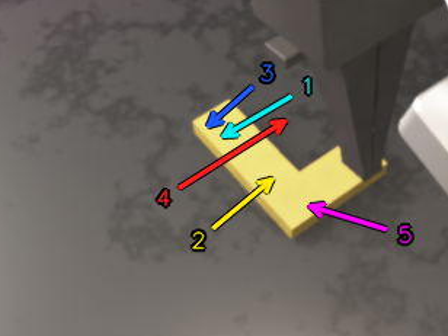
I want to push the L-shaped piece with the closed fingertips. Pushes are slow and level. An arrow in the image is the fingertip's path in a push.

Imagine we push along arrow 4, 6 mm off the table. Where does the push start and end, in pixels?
From [180, 187] to [284, 121]

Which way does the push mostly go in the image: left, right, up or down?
right

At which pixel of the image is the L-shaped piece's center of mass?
[285, 168]

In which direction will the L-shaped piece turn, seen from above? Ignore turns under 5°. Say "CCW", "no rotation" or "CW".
CW
